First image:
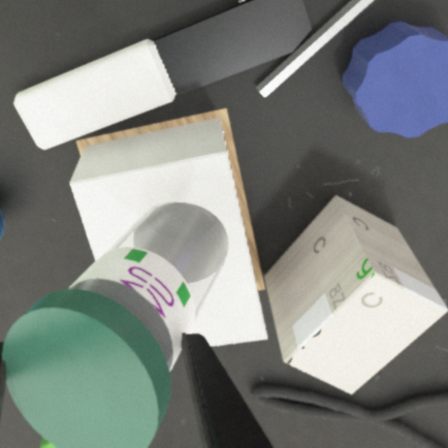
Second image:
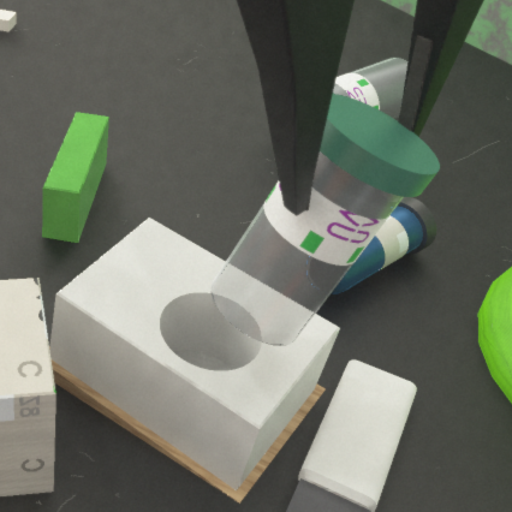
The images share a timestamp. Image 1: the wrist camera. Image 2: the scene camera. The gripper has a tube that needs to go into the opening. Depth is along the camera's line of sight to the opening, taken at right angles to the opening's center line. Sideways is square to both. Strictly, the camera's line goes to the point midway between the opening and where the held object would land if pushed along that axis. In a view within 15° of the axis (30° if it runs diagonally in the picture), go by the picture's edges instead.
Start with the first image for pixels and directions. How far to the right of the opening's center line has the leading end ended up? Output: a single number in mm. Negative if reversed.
0
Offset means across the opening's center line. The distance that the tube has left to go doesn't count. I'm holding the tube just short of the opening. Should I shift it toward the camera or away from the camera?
I should shift it away from the camera.
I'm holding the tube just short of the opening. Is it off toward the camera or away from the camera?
It's off toward the camera.
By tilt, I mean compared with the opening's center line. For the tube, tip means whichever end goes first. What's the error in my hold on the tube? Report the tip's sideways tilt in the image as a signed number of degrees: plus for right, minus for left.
18°
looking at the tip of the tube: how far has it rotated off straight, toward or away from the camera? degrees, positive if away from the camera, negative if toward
+6°
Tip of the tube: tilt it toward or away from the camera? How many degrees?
Toward, 6°
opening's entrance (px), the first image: [180, 244]
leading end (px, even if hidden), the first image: [179, 245]
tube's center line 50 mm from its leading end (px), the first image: [107, 343]
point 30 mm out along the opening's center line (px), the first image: [180, 301]
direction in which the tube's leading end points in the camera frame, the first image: [0.41, -0.25, 0.87]
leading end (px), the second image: [253, 311]
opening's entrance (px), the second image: [210, 329]
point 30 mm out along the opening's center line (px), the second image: [230, 261]
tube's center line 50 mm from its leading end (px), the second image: [346, 177]
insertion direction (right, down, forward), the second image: [-0.09, 0.77, 0.63]
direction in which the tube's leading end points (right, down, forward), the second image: [-0.39, 0.77, 0.50]
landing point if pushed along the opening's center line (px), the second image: [239, 354]
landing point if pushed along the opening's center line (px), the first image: [179, 213]
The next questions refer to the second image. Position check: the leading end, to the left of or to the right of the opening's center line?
right
